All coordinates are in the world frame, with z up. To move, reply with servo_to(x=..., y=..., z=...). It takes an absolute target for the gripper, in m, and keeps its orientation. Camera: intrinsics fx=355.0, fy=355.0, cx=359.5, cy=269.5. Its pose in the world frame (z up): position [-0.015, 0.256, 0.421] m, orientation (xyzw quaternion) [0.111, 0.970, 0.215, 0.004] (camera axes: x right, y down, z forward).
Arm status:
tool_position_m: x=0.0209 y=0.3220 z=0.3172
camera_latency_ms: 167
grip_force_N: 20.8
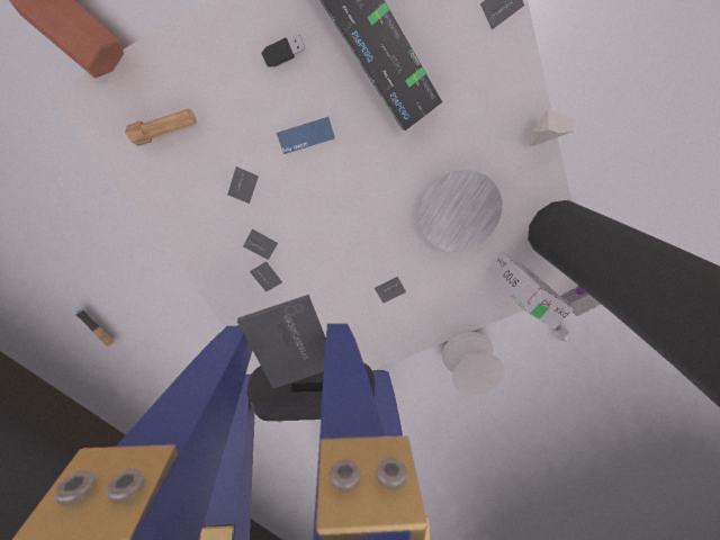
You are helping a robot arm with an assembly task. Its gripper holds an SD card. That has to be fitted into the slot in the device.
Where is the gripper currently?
x=0.0209 y=0.3220 z=0.3172
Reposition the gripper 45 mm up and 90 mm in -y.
servo_to(x=0.0209, y=0.2320, z=0.3622)
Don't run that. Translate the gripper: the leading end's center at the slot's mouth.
servo_to(x=0.0206, y=0.3411, z=0.3028)
